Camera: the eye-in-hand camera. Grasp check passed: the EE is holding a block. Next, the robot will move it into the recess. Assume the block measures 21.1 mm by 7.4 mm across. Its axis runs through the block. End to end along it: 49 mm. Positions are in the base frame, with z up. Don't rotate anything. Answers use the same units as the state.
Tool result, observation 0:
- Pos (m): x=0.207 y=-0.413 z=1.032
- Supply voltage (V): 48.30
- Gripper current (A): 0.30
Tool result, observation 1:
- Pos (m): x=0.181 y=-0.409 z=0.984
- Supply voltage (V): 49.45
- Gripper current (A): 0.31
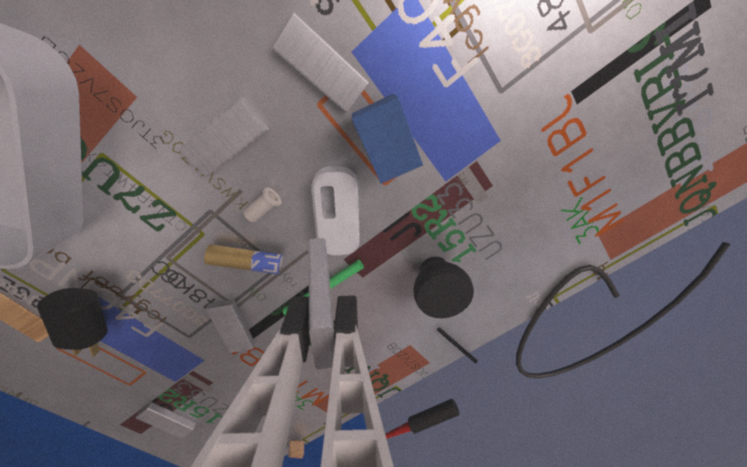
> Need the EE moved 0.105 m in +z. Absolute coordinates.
x=0.181 y=-0.409 z=1.089

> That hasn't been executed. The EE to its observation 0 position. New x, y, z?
x=0.207 y=-0.413 z=1.032
